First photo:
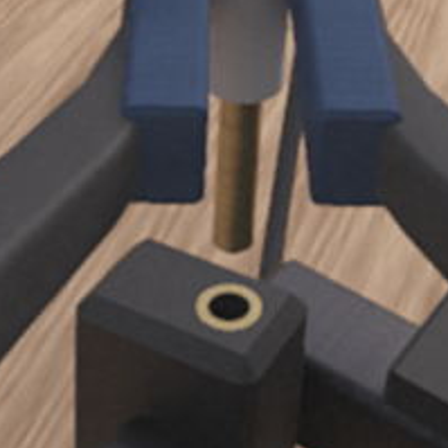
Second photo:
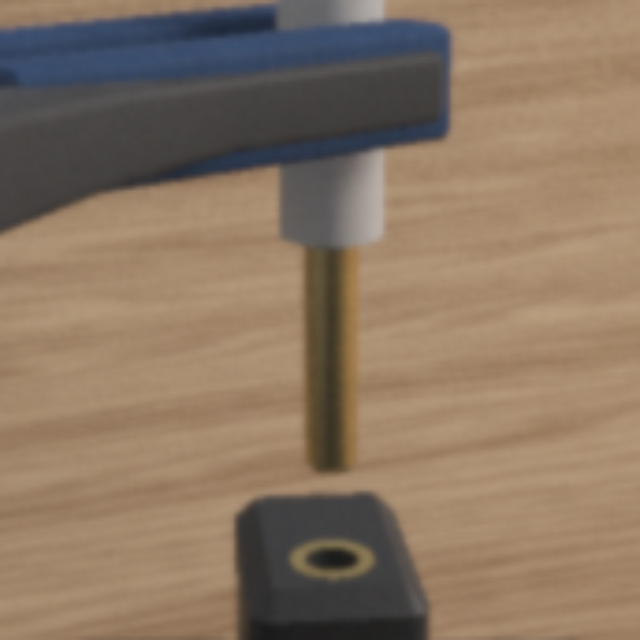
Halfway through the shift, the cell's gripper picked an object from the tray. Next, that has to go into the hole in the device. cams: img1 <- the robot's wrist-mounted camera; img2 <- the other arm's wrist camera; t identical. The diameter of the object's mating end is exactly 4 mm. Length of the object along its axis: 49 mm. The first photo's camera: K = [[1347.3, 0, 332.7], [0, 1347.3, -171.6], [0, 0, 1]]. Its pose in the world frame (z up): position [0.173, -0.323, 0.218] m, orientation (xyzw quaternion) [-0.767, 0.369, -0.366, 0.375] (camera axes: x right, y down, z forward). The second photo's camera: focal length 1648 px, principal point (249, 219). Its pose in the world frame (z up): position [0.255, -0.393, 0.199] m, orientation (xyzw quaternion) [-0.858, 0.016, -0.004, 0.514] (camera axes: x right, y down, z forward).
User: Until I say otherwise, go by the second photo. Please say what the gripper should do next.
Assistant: It's lined up and straight, so guide it straight in.
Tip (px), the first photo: (232, 244)
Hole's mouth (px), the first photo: (229, 307)
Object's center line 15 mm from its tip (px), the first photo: (241, 109)
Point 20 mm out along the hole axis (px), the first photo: (239, 131)
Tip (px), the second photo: (331, 467)
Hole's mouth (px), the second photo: (332, 559)
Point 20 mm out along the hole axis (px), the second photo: (331, 306)
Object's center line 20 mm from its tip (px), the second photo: (330, 207)
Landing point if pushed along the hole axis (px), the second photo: (331, 559)
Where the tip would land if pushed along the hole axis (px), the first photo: (229, 307)
